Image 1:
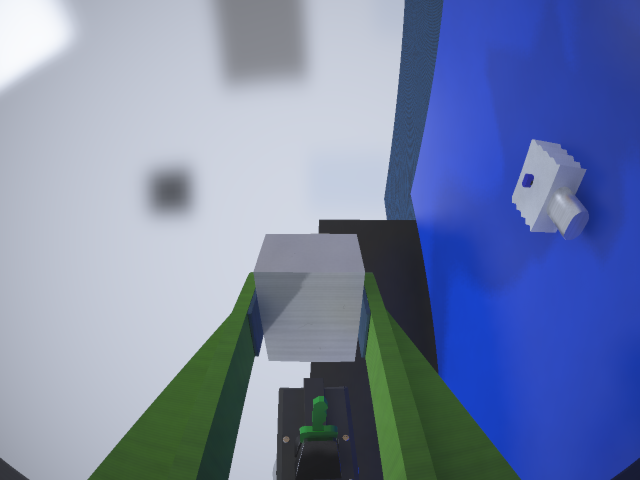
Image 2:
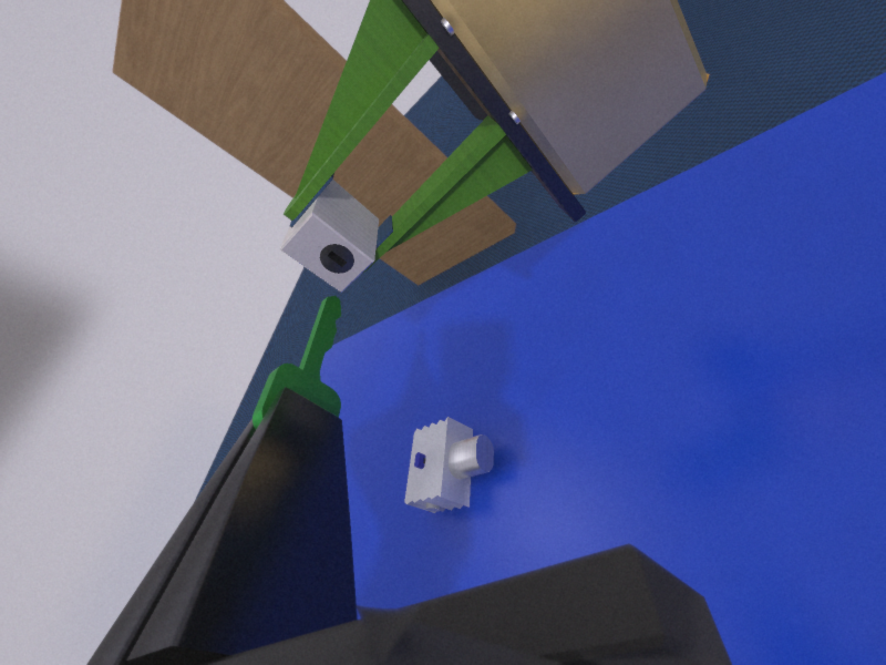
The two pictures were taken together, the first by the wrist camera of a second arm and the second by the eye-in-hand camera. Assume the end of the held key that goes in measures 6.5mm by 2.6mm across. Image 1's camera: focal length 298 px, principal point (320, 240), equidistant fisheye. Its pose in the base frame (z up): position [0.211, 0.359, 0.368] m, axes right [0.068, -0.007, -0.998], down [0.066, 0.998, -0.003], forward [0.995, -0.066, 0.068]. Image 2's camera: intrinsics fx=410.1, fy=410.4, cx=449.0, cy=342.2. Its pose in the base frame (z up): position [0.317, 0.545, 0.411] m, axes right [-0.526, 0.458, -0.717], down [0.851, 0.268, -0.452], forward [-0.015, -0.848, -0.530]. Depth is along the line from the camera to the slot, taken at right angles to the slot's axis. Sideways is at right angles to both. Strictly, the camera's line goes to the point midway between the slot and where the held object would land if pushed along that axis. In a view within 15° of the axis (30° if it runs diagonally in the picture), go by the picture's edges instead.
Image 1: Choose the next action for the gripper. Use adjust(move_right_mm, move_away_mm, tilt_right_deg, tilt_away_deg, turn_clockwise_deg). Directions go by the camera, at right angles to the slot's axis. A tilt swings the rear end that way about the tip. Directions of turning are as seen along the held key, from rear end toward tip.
adjust(-0.2, 4.6, 2, -3, -3)

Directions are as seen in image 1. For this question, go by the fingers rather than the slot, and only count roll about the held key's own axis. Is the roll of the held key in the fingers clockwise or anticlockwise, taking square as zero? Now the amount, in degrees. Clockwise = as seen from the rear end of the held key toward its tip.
0 deg
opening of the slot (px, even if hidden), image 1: (321, 343)
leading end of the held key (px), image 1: (321, 398)
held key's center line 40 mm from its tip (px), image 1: (318, 432)
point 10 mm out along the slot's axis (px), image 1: (321, 361)
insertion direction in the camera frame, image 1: [0.00, -0.87, -0.49]
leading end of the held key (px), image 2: (334, 299)
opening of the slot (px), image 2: (337, 259)
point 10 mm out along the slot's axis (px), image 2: (333, 273)
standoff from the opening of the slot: 30 mm
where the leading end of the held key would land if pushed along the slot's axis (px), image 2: (345, 251)
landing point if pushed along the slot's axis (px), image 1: (321, 353)
